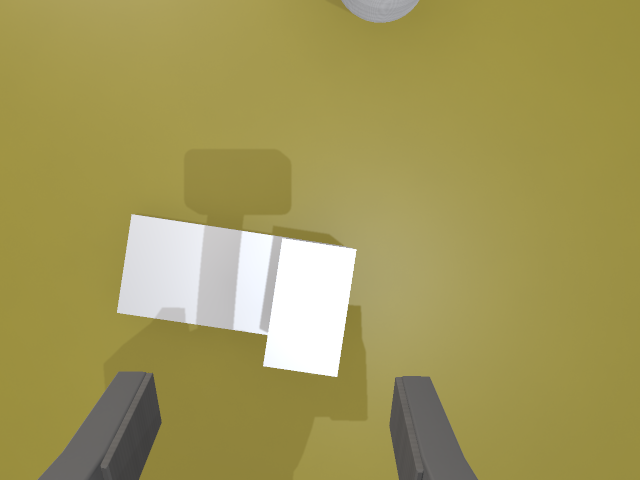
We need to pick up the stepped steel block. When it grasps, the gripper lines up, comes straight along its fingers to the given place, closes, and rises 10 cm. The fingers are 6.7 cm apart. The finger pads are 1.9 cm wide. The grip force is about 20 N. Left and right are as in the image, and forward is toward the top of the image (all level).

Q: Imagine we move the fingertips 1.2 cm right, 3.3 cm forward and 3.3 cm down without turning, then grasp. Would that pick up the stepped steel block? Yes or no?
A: Yes
